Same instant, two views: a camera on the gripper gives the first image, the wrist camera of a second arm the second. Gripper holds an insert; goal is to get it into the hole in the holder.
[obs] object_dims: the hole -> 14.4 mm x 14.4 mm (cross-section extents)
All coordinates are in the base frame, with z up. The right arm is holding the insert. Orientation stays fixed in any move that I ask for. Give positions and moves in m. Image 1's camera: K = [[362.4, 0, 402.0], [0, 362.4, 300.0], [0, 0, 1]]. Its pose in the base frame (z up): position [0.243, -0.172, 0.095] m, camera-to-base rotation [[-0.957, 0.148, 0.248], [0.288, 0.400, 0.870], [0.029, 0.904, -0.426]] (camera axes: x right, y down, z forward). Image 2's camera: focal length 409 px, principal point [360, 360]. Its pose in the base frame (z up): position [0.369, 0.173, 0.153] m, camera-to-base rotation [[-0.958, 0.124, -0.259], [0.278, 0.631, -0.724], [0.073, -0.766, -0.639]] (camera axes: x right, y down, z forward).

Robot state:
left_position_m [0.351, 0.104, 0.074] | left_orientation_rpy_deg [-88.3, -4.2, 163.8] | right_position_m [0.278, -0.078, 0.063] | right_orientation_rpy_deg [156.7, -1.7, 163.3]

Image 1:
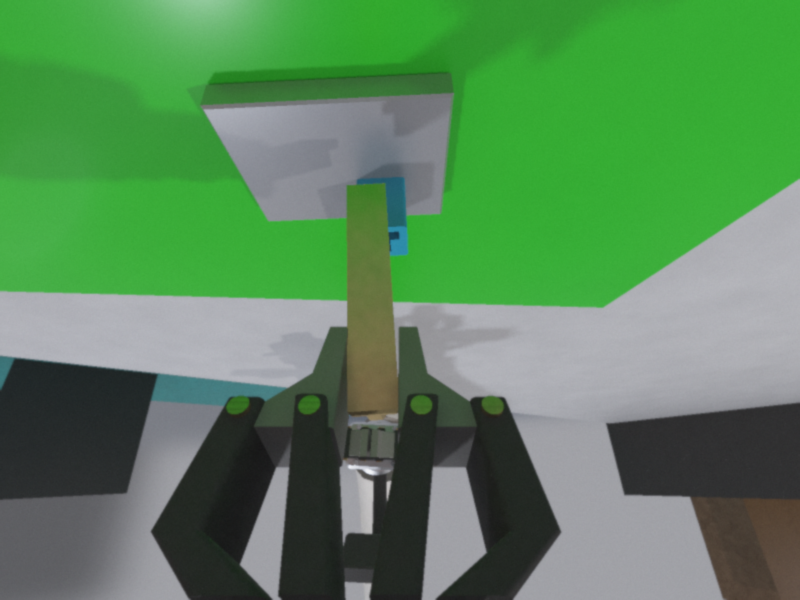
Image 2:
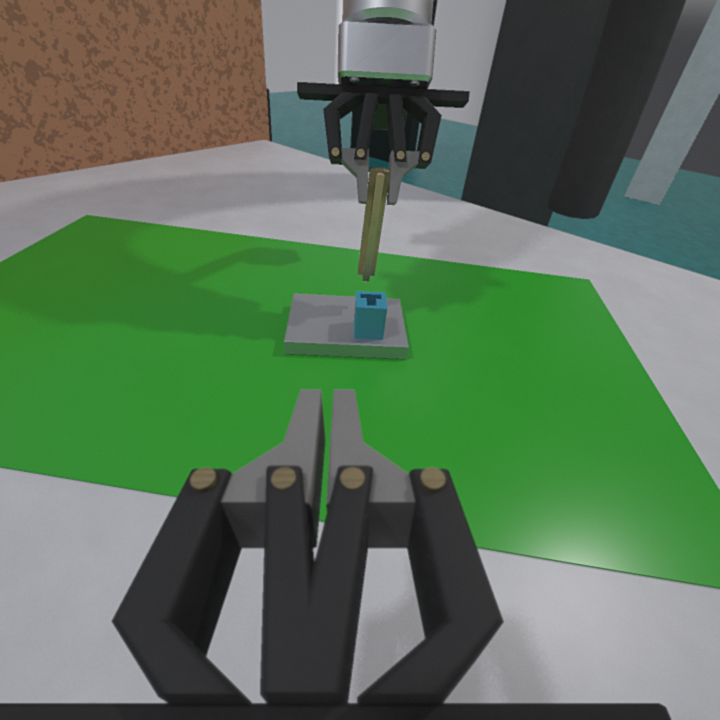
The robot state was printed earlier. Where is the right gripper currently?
[0.278, -0.078, 0.063]
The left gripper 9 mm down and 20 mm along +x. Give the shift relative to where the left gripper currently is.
[0.020, 0.000, -0.009]
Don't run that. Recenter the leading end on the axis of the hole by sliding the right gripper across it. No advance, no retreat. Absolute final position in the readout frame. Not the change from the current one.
[0.283, -0.049, 0.063]
